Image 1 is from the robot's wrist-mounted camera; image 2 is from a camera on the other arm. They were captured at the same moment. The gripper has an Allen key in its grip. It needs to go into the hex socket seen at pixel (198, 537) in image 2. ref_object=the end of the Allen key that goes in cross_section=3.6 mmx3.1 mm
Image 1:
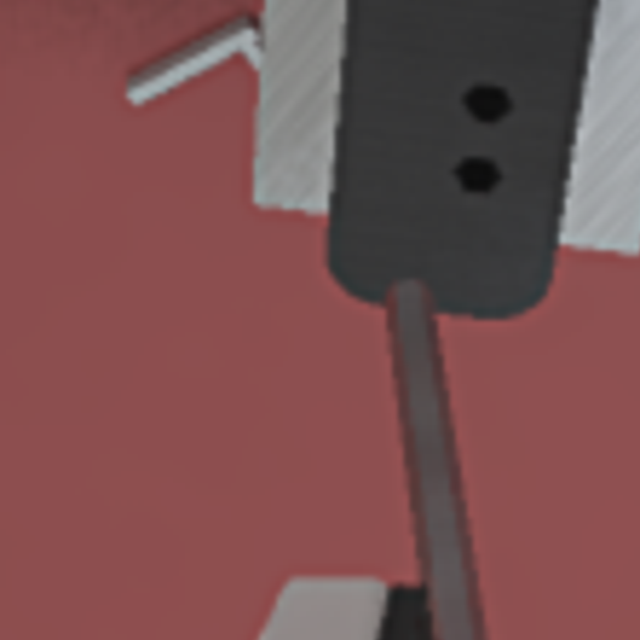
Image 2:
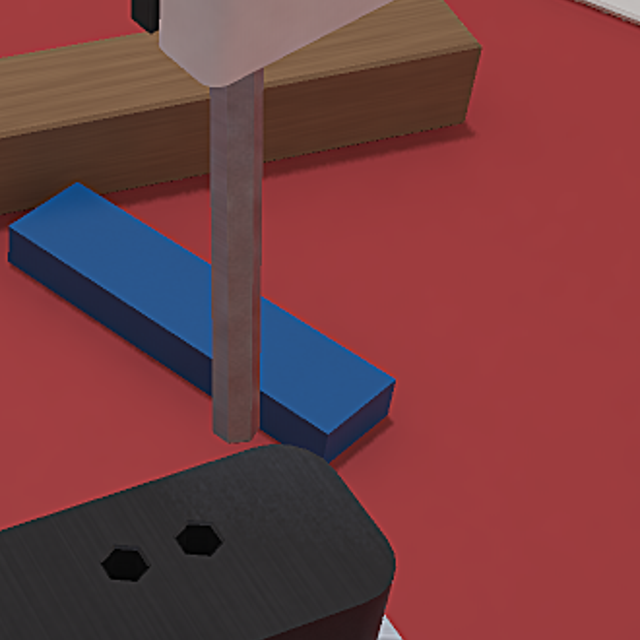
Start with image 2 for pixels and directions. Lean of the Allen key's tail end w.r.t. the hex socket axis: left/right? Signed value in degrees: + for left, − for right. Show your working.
Tip at (236, 432)
20 mm back along its center line: (236, 199)
If it were straight, that would be at (265, 228)
The difference has a component of 33.1 px left
At about 14.68 px/mm, that's 33.1 / 14.68 = 2.3 mm
Its tail end leans asin(2.3 / 20) = 7° that way, so its tip points right
Final answer: 7

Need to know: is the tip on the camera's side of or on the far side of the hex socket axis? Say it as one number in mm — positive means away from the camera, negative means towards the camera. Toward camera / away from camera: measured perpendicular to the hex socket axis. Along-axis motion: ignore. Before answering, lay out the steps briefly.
Image 2: tip at (236, 432), hex socket at (198, 537)
Image 1: tip at (408, 295), hex socket at (477, 177)
Let g be the gap along the axis, d the offset away from image 2's camera, and s the offset to the right in image 2
s ≈ 1.8 mm
In image 2 it looks 8.3 mm out along the axis: 0.66 g + 0.76 d - 0.01 s = 8.3
In image 1 it looks -3.8 mm across the axis (right is positive): 0.83 d - 0.55 s = -3.8
Solving: g = 16.5 mm, d = -3.4 mm
Final answer: -3.4

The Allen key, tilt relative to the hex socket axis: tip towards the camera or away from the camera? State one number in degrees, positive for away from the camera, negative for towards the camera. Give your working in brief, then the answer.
Tip at (236, 432)
20 mm back along its center line: (236, 199)
If it were straight, that would be at (265, 228)
The difference has a component of 29.9 px away from the camera
At about 9.31 px/mm, that's 29.9 / 9.31 = 3.2 mm
Its tail end leans asin(3.2 / 20) = 9° that way, so its tip points towards the camera
Final answer: -9

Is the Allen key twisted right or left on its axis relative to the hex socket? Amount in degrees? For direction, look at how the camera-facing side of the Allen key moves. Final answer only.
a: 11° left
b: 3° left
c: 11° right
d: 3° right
c
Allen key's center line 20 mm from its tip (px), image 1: (435, 488)
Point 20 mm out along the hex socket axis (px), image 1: (455, 334)
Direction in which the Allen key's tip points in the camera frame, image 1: [-0.23, -0.56, 0.79]
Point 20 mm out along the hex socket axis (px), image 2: (221, 367)
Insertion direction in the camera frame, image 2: [0.00, 0.66, 0.75]
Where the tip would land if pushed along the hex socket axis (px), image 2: (216, 571)
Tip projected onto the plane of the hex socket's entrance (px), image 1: (430, 166)
